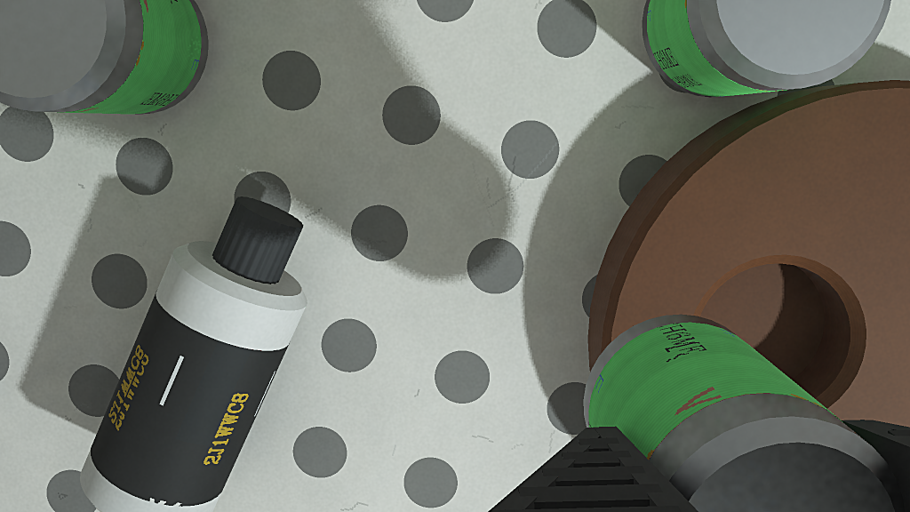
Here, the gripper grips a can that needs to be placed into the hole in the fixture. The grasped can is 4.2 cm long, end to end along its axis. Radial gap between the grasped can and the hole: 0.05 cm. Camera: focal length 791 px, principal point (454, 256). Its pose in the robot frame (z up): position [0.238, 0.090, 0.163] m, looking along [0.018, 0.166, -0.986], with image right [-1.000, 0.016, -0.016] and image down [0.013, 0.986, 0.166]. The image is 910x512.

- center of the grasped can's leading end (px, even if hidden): (669, 396)
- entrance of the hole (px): (776, 342)
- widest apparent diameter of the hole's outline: 160 px
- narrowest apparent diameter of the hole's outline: 148 px
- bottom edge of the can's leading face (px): (665, 466)
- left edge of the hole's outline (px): (698, 342)
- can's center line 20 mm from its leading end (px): (712, 453)
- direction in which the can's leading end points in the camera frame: [-0.03, -0.21, 0.98]
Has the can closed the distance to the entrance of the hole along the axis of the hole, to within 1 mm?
no
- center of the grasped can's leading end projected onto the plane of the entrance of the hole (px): (638, 353)
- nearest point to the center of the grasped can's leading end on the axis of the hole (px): (833, 383)
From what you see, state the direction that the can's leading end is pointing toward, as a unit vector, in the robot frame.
[0.04, -0.05, -1.00]
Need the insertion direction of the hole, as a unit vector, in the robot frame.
[0.00, 0.00, -1.00]
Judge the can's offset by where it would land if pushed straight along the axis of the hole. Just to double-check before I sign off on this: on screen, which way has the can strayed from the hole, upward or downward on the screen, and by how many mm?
Downward, 2 mm
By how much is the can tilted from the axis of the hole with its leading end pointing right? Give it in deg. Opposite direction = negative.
-2
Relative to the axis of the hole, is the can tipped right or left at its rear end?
right
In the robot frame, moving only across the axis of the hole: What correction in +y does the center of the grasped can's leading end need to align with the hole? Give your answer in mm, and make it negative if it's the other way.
-2
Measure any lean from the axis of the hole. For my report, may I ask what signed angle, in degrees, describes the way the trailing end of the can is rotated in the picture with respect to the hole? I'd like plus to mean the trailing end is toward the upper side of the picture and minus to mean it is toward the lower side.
-3°
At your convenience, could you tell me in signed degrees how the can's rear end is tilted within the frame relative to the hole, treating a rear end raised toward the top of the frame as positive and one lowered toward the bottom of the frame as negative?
-3°
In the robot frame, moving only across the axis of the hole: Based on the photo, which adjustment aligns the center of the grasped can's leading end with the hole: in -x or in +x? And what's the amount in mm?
26 mm -x
